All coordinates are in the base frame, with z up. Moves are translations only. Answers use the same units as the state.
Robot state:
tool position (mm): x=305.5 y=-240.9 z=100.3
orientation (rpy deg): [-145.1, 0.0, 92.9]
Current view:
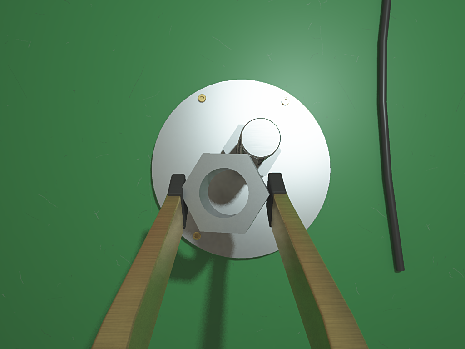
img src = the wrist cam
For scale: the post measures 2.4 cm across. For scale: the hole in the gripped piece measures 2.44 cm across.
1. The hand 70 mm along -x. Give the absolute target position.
x=235.5 y=-240.9 z=100.3
